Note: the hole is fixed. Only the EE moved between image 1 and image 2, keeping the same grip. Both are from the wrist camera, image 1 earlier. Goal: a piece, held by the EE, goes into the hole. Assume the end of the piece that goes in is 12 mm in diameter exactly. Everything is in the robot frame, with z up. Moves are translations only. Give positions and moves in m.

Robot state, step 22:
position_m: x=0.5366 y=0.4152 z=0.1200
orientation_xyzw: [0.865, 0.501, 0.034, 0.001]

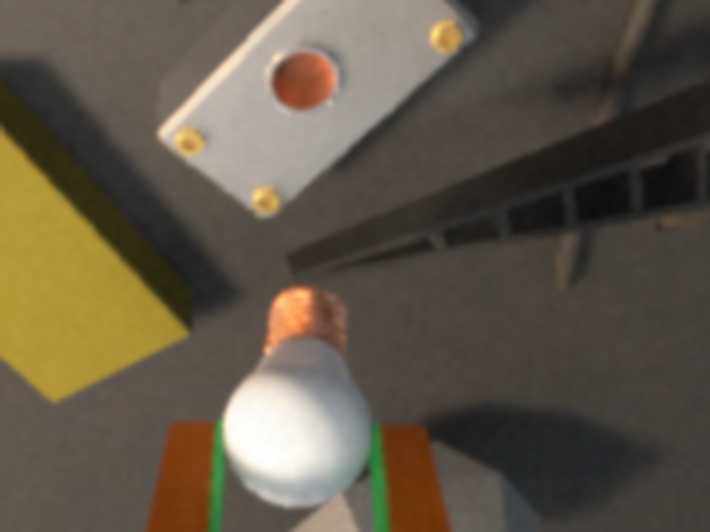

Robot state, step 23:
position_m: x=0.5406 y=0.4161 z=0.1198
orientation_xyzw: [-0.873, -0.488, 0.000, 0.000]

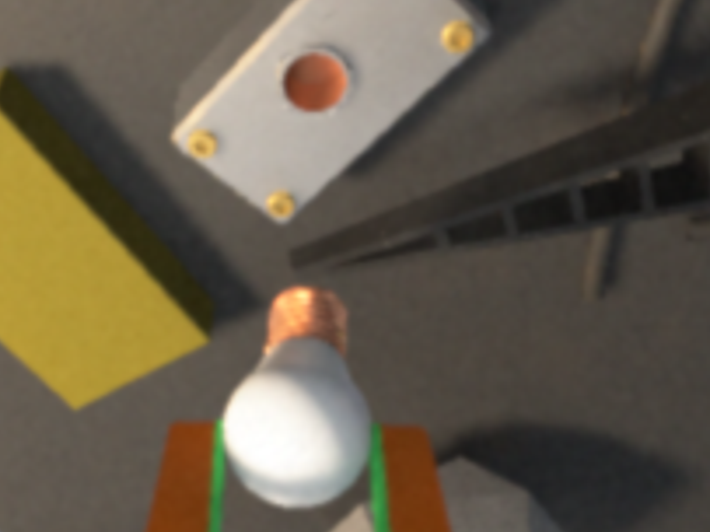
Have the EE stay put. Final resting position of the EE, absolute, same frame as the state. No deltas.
x=0.5406 y=0.4161 z=0.1198
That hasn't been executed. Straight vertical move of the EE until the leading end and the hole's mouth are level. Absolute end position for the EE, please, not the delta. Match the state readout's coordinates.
x=0.5406 y=0.4161 z=0.0538
